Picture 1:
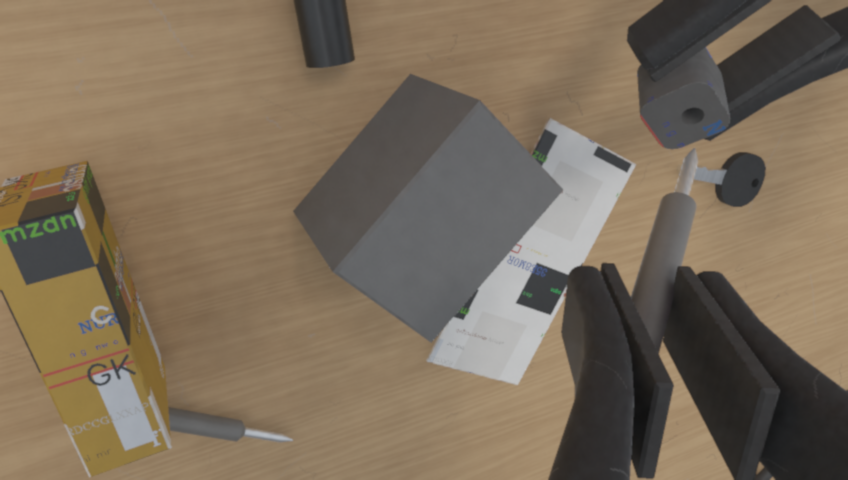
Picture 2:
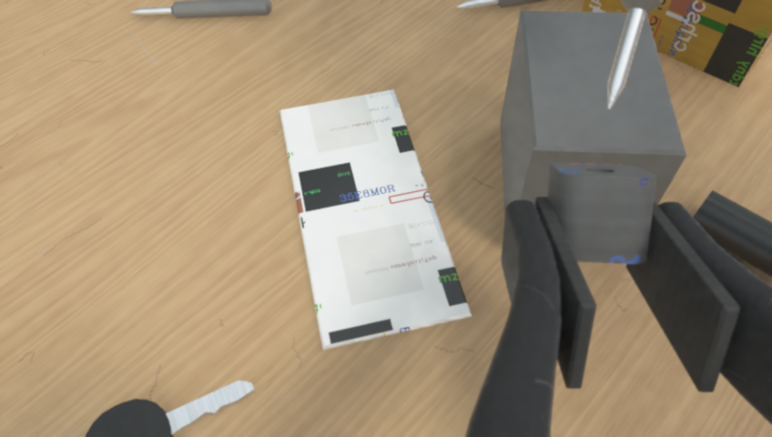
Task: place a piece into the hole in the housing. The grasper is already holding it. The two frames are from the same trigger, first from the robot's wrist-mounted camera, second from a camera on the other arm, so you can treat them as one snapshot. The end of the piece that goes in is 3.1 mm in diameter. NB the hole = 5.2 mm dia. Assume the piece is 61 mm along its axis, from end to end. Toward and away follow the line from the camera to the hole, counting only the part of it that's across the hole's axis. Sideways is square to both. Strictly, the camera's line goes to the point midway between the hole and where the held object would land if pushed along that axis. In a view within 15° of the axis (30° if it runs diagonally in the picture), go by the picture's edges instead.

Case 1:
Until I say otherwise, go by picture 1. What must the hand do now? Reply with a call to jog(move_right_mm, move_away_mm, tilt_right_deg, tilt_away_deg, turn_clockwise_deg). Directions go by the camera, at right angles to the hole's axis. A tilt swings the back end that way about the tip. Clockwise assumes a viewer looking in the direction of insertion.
jog(0.6, 0.5, 13, 10, 0)
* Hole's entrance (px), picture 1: [692, 116]
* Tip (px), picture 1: [694, 148]
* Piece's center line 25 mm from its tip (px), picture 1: [673, 221]
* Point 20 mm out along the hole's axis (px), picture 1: [701, 177]
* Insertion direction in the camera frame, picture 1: [0.15, -0.78, 0.61]
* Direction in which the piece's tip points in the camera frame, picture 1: [0.42, -0.67, 0.61]
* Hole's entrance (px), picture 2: [600, 170]
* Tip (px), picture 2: [609, 109]
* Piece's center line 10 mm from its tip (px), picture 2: [624, 55]
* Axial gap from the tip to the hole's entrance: 11.4 mm
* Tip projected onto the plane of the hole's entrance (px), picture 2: [603, 170]
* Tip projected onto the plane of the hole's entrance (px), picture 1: [689, 115]
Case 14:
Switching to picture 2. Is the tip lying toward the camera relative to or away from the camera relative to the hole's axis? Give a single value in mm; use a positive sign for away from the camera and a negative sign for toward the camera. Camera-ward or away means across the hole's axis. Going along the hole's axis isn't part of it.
0.5
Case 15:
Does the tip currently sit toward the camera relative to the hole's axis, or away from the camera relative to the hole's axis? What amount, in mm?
Away, 0.5 mm
